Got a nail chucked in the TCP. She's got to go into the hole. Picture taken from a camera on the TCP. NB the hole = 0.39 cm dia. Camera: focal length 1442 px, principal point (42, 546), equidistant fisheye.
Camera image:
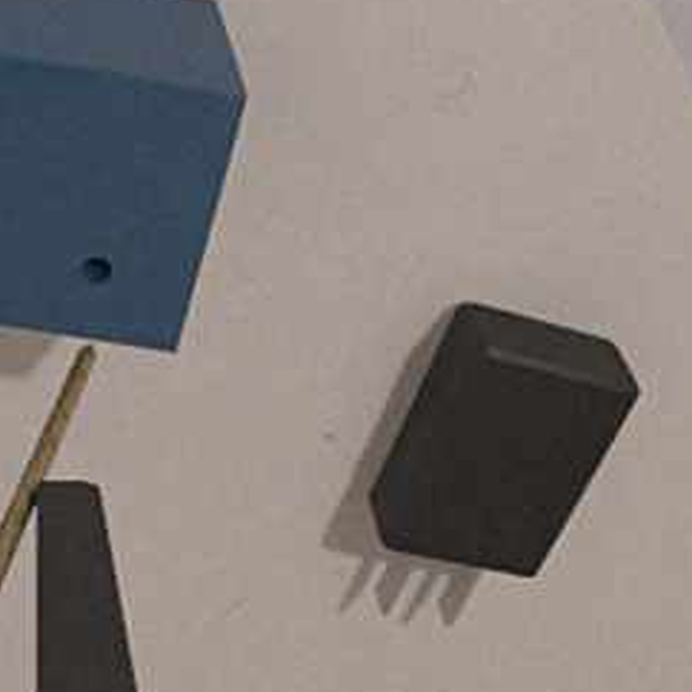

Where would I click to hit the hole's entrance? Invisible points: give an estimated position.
(96, 270)
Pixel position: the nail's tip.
(91, 344)
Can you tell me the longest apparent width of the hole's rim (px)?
31
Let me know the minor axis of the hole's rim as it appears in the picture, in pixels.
27
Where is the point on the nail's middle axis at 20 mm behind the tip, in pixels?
(59, 417)
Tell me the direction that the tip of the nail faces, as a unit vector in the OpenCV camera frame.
[0.19, -0.50, 0.85]
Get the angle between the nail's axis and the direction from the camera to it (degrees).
24
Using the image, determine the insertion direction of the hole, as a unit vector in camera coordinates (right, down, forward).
[0.00, -0.65, 0.76]
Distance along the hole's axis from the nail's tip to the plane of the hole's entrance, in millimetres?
17.5 mm
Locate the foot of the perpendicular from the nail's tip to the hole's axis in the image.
(101, 345)
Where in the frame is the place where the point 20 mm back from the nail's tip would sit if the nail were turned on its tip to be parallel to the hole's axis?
(96, 448)
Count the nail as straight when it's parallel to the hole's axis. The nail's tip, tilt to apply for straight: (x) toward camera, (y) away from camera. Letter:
x
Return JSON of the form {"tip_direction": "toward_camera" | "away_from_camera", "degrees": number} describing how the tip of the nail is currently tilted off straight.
{"tip_direction": "away_from_camera", "degrees": 11}
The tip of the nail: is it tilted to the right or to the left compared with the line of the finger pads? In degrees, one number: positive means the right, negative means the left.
11
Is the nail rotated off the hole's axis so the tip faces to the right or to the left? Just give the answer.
Right
